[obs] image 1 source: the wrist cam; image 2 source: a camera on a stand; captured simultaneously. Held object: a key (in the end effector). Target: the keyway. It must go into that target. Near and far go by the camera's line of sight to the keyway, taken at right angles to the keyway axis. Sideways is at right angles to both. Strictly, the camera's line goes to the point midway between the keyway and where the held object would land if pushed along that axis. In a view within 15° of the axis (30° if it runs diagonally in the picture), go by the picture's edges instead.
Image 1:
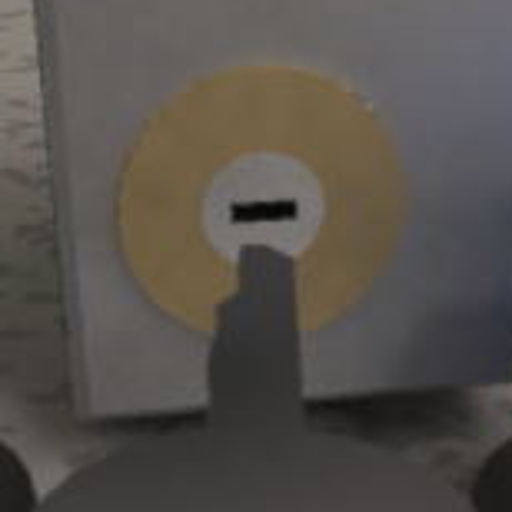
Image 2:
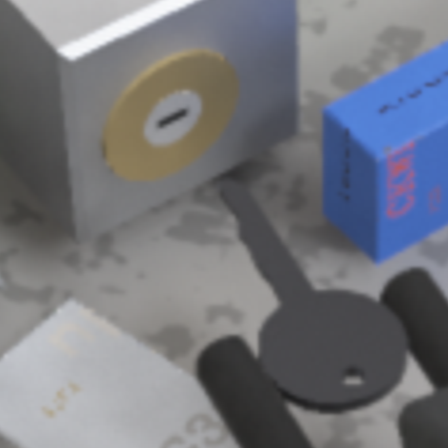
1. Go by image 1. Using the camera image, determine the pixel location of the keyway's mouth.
(263, 211)

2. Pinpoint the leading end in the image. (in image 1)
(253, 253)

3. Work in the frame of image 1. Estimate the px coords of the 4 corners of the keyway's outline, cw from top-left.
(230, 203), (296, 199), (296, 219), (230, 223)

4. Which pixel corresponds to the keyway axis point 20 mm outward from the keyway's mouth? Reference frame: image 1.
(298, 292)

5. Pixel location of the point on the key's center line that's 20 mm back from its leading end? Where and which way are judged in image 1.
(253, 364)

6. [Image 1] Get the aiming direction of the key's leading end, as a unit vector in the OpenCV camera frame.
[0.00, -0.48, 0.88]

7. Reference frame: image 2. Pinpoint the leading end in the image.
(222, 183)

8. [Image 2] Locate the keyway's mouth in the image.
(172, 118)

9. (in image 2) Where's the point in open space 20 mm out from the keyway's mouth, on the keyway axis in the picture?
(233, 182)

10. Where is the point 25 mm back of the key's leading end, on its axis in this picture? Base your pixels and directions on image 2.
(283, 276)

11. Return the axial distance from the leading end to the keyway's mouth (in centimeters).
2.3 cm

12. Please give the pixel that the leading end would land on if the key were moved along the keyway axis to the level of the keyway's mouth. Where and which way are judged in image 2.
(151, 107)

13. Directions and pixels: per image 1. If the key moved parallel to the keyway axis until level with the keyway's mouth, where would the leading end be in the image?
(219, 164)

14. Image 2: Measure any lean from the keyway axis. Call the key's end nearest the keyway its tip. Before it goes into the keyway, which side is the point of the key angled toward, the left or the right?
It's angled toward the right.

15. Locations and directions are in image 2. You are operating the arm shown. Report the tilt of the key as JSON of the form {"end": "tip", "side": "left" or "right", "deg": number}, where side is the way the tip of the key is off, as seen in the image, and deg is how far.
{"end": "tip", "side": "right", "deg": 7}

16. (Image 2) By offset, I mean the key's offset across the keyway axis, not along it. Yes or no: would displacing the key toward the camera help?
No

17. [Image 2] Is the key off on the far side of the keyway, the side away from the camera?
No

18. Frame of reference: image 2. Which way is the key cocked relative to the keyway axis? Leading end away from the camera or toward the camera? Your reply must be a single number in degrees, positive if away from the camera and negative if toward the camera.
4

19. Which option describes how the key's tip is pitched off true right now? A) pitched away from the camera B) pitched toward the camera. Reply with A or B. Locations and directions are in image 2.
A

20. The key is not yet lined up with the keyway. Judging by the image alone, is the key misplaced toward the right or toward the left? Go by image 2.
Toward the left

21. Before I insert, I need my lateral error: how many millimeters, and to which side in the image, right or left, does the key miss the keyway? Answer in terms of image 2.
2 mm, left

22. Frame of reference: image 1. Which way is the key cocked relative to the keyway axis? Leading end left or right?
right

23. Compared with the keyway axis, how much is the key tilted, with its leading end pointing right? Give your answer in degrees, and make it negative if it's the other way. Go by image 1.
8
